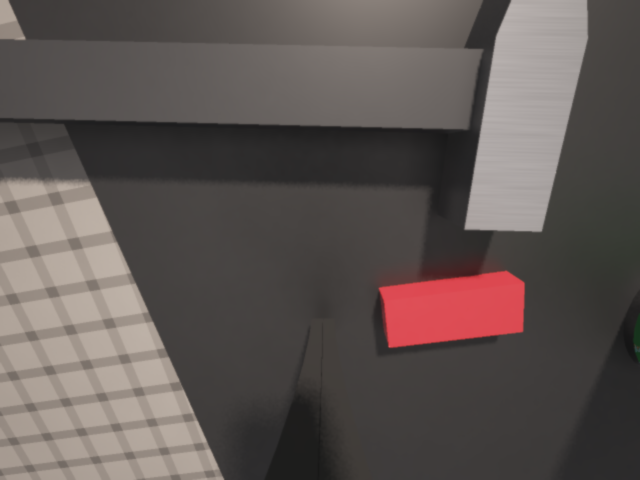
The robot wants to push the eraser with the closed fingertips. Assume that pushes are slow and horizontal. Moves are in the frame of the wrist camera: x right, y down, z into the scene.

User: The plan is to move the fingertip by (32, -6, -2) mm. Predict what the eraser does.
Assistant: It slides along with almost no turn.
